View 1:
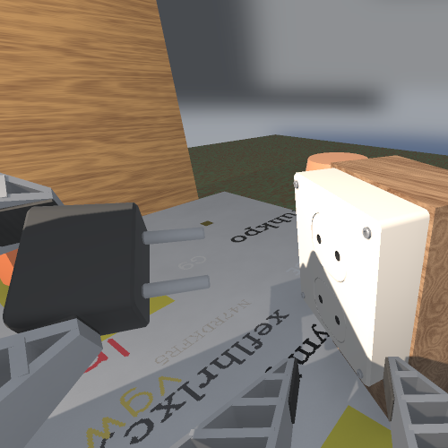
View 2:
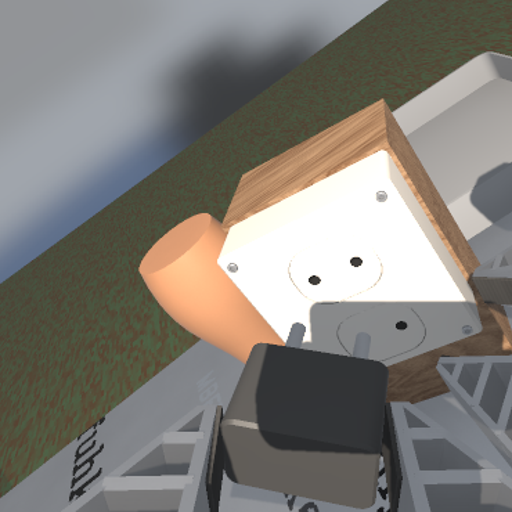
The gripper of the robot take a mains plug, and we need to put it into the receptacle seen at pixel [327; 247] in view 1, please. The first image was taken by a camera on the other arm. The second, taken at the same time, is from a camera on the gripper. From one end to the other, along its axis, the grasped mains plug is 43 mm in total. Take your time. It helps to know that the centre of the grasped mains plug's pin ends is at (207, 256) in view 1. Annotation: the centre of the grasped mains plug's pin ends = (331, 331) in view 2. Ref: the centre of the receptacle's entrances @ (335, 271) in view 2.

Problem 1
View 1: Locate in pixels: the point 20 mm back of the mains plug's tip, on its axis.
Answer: (135, 264)
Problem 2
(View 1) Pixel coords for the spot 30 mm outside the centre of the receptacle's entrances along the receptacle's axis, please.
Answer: (264, 263)
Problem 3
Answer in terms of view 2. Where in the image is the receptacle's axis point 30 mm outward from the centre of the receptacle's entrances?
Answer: (331, 326)
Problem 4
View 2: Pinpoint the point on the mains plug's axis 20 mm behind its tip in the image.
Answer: (317, 386)
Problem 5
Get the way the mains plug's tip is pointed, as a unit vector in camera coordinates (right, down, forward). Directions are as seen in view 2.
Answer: [0.19, -0.45, 0.87]
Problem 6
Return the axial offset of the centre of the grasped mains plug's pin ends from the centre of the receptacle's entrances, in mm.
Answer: 51.1
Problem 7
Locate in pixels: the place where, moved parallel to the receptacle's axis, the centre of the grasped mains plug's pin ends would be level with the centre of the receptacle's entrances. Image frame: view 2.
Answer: (338, 232)
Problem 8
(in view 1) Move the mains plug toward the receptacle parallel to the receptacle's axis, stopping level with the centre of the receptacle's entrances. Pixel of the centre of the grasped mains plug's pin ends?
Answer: (338, 226)
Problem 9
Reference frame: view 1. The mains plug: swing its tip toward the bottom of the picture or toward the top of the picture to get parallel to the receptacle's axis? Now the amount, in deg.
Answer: 7° up
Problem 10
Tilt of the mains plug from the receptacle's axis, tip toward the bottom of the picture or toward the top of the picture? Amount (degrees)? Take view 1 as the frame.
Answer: 7° down
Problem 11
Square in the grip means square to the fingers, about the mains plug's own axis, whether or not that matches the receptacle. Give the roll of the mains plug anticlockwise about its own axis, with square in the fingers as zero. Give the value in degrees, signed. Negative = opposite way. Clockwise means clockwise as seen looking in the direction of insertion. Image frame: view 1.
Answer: 0
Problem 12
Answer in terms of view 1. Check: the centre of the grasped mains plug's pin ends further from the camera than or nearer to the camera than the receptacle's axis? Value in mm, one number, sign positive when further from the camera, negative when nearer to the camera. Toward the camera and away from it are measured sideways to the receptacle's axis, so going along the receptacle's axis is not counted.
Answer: -16.6
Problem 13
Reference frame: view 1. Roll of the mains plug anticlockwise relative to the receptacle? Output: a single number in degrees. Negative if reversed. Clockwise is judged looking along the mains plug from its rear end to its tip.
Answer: -33
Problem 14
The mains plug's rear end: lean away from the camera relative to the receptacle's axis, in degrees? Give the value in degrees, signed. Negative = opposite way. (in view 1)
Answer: 2
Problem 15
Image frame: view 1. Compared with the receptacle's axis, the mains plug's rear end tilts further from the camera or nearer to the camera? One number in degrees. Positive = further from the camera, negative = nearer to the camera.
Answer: 2
